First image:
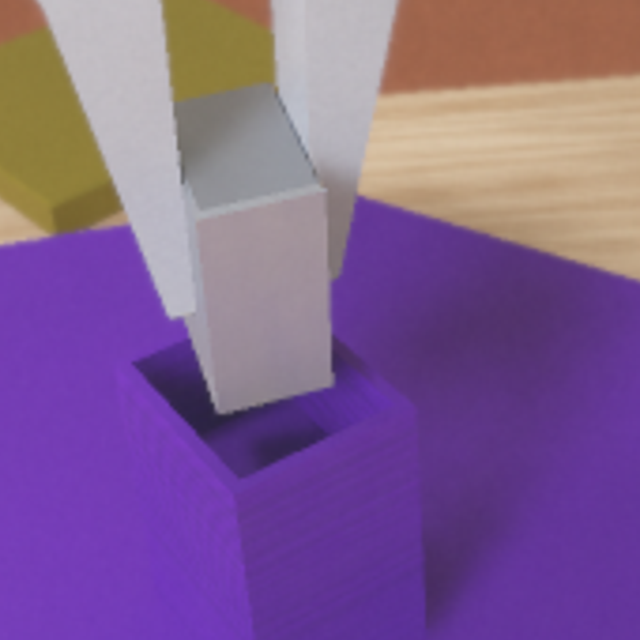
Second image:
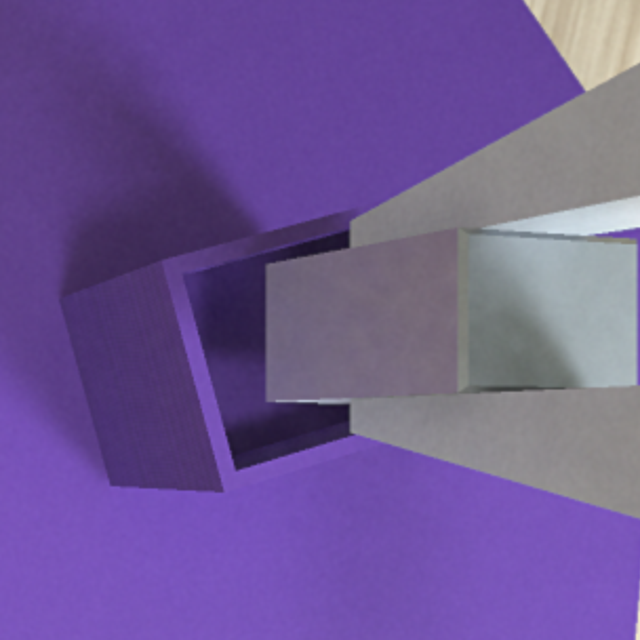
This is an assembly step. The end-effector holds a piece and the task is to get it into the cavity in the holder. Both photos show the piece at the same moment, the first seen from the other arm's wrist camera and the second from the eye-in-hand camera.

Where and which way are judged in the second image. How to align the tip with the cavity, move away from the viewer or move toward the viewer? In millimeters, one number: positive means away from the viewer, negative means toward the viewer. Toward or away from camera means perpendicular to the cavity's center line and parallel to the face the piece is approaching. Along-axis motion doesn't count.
+0.3

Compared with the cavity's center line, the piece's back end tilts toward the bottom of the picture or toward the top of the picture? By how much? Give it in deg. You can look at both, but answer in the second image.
2° down

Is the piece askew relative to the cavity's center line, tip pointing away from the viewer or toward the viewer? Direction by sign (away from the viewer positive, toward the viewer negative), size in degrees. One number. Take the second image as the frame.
-9

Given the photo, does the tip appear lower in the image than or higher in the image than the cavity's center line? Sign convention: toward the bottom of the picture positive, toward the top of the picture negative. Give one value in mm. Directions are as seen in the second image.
0.0

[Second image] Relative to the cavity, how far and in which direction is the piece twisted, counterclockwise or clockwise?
It's twisted 16° clockwise.

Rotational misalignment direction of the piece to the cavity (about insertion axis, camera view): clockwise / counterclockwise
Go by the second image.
clockwise

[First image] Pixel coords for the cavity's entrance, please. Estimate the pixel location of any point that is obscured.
[259, 383]

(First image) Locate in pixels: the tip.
[253, 346]

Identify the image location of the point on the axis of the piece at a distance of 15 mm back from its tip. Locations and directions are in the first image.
[244, 240]

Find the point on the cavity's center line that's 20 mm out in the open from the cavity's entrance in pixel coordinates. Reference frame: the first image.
[240, 224]

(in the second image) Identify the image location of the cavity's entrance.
[324, 339]

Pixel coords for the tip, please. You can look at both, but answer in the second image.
[344, 336]

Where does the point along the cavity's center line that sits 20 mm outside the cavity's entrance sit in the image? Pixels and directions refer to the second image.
[427, 321]

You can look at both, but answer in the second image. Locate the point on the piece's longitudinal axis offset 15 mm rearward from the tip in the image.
[451, 324]

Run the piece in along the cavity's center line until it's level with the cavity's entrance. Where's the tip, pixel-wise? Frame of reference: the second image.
[321, 339]

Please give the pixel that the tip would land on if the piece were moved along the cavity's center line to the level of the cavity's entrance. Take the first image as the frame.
[257, 382]
